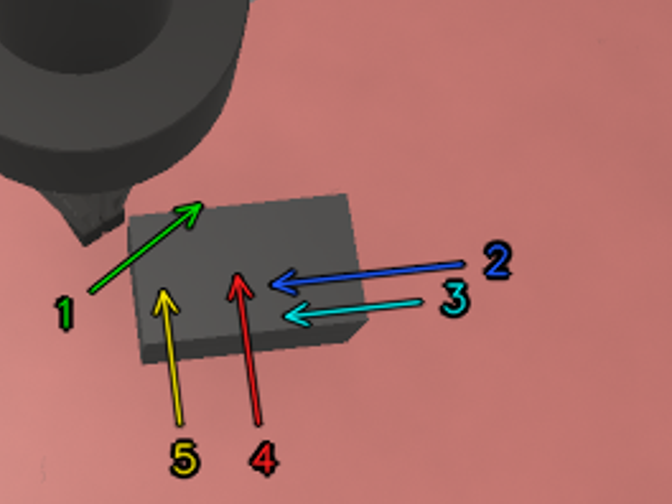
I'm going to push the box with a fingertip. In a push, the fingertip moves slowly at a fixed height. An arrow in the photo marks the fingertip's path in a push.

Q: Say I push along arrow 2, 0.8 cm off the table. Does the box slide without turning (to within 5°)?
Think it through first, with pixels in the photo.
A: The push goes from (461, 264) to (273, 284).
In the photo, it goes mostly left.
The center of mass is at (241, 281). Projected to the push's height, it's at (238, 288).
The push's line passes through the center of mass.
Pushing left, through the center of mass, slides it with almost no turn.
Answer: Yes
